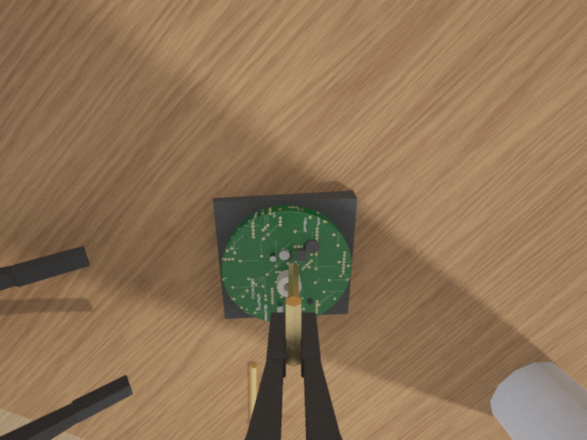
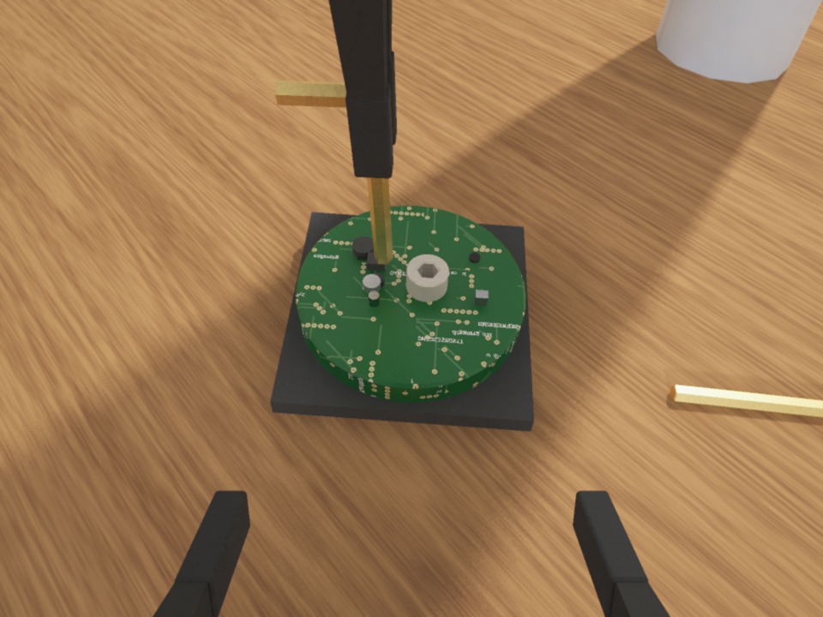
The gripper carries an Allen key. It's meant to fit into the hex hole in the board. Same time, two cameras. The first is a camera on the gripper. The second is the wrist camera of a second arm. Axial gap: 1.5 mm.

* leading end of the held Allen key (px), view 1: [293, 266]
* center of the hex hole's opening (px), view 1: [289, 287]
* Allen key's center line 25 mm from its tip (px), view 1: [293, 292]
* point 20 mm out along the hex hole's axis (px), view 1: [291, 310]
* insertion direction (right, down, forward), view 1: [-0.06, -0.39, 0.92]
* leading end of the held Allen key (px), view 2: [383, 258]
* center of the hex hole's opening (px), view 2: [427, 269]
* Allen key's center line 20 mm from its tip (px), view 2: [380, 217]
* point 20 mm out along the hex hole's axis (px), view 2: [431, 227]
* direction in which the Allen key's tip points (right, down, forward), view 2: [0.01, 0.53, 0.85]
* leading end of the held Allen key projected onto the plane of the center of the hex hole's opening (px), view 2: [383, 261]
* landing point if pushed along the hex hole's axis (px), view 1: [293, 265]

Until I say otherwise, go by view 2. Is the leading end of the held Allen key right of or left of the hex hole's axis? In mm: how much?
14.4 mm left

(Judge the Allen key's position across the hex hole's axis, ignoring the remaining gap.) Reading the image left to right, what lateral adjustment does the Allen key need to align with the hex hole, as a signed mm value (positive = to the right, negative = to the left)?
+14.4 mm

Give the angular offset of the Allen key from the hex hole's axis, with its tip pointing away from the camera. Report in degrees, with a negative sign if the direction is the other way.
4

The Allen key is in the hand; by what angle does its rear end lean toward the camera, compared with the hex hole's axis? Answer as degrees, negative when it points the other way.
4

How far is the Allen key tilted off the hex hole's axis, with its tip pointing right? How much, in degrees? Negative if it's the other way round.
2

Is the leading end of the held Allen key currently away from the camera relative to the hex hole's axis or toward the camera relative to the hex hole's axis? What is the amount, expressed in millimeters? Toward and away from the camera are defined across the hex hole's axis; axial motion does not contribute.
2.9 mm away

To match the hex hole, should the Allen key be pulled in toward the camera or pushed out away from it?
Pulled in
